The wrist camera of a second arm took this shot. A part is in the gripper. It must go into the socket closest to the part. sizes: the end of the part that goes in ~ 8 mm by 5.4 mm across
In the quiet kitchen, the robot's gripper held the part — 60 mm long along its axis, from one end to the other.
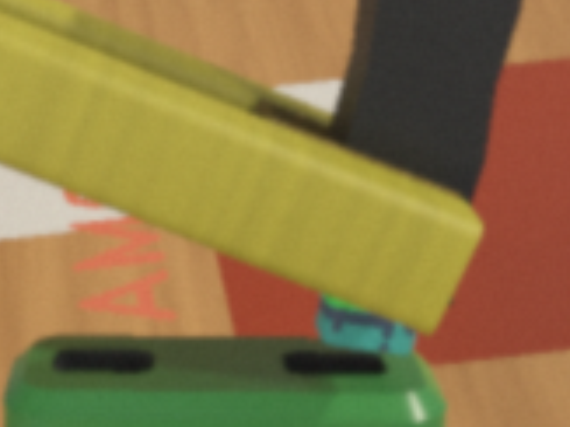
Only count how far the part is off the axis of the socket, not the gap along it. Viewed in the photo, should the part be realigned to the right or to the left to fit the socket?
Left
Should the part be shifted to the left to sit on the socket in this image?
Yes
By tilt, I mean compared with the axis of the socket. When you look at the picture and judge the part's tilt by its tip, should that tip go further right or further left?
The tip should go further right.
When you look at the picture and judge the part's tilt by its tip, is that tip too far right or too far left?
The tip is too far left.
